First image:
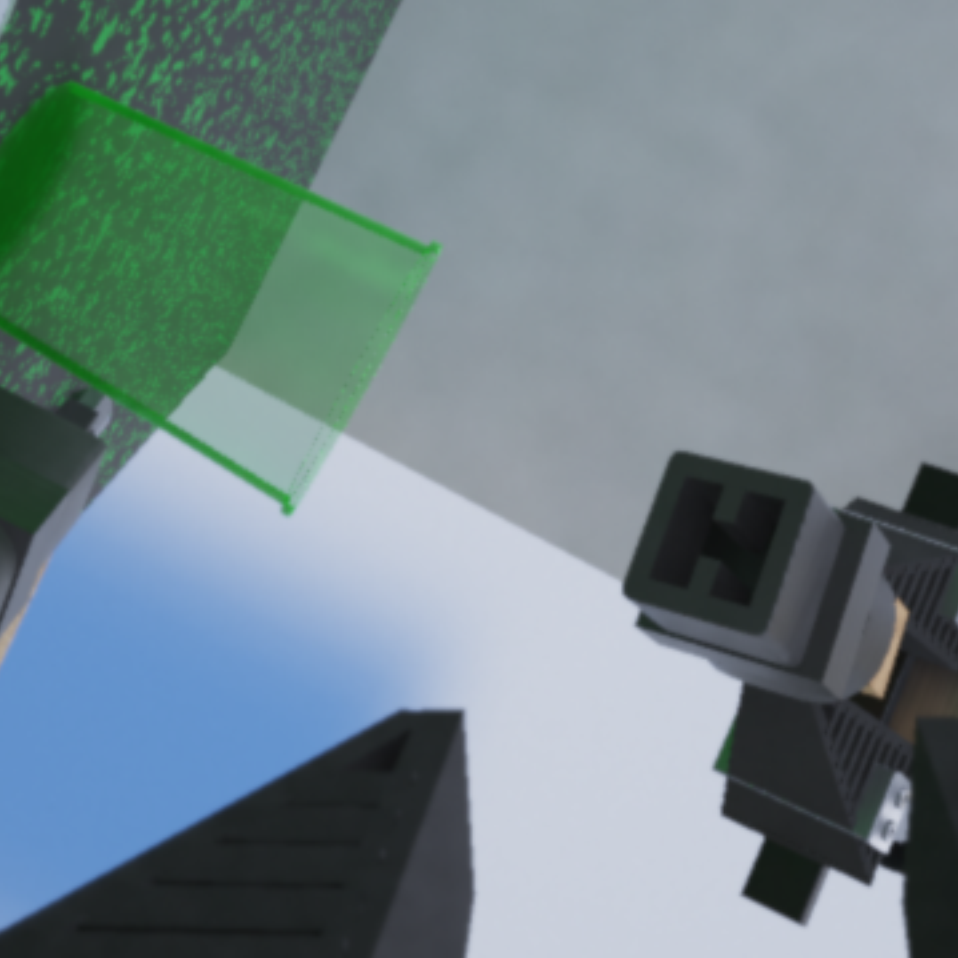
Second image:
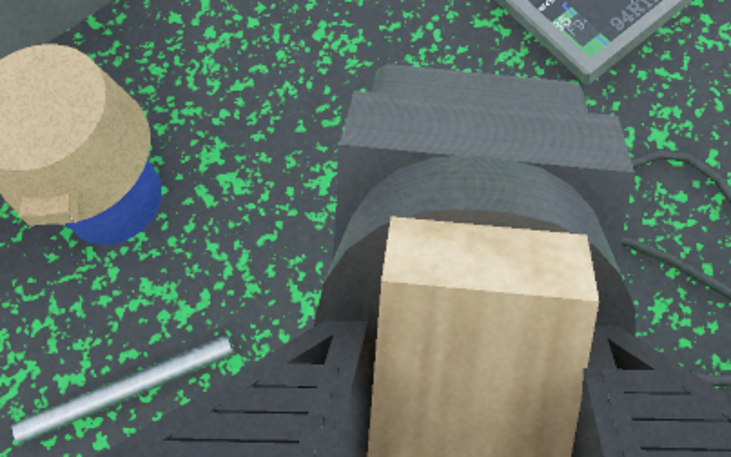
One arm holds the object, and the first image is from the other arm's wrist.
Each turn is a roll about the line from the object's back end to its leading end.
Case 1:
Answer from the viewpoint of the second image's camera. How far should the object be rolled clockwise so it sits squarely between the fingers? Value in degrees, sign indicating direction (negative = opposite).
-5.3
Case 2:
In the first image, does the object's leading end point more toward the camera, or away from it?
Toward
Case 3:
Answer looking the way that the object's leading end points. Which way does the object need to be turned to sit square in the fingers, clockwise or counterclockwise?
Counterclockwise
